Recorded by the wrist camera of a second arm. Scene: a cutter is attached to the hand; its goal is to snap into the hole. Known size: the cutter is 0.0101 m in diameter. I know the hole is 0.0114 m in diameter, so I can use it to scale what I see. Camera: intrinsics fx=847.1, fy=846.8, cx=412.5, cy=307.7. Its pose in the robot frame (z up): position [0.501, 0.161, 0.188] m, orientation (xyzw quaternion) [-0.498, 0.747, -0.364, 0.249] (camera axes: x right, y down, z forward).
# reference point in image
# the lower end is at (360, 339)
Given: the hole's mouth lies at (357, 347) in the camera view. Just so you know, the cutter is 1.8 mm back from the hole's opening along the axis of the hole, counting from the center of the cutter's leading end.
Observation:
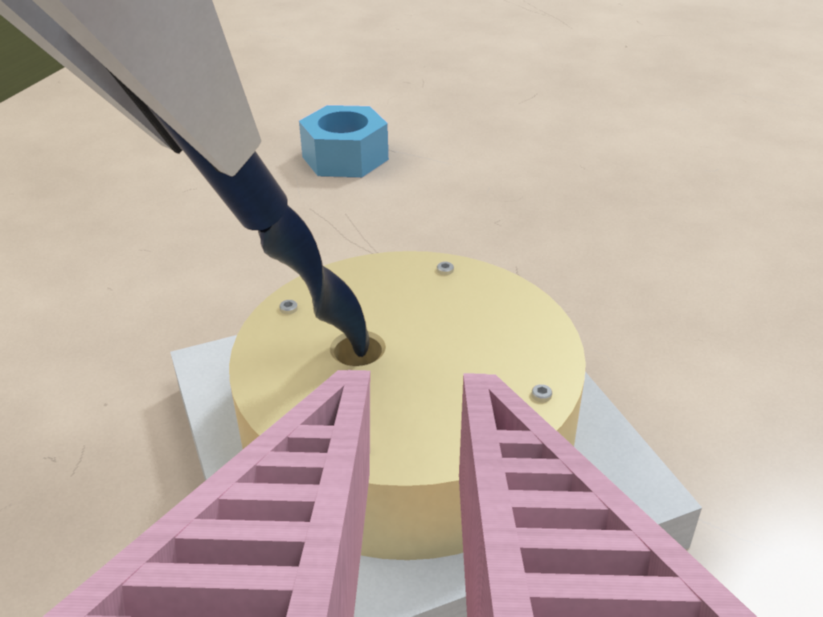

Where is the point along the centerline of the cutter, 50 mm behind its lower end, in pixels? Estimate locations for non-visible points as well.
(265, 211)
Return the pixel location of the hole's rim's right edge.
(381, 346)
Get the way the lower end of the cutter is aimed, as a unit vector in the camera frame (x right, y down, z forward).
[0.31, 0.51, 0.80]
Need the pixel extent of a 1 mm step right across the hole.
4.2
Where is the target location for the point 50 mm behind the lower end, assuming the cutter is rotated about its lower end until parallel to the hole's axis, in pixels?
(348, 148)
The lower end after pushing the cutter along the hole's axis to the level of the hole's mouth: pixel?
(360, 345)
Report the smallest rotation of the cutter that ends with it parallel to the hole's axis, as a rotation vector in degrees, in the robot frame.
[24, 11, 0]
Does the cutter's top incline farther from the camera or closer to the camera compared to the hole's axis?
closer
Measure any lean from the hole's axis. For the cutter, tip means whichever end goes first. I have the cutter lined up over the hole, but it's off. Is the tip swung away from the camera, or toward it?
Away from the camera.
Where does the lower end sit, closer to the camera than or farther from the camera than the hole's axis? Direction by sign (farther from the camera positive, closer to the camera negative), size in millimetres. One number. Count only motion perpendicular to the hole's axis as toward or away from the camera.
1
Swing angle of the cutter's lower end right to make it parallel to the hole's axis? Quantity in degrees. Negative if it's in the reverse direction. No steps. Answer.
-19
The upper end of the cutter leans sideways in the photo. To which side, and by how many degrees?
Left, 19°
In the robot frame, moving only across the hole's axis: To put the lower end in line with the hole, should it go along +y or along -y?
+y
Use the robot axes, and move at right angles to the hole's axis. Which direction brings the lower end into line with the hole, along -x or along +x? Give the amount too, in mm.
-x, 1 mm
